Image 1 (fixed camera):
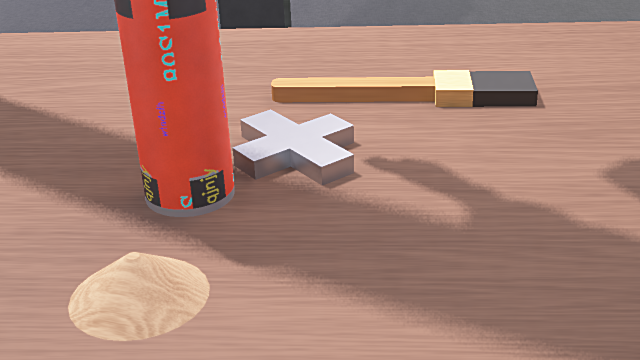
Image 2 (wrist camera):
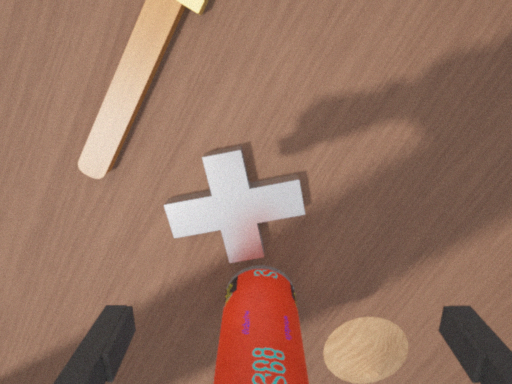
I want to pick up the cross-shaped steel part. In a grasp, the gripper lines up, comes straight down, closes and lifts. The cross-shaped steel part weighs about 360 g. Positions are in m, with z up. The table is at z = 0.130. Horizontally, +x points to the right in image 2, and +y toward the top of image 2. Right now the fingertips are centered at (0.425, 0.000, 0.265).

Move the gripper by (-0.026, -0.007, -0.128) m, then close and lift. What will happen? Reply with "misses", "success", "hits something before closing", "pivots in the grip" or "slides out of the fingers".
success

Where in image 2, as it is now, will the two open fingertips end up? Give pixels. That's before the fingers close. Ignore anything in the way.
(155, 200) and (312, 200)

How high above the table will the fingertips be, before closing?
0.007 m
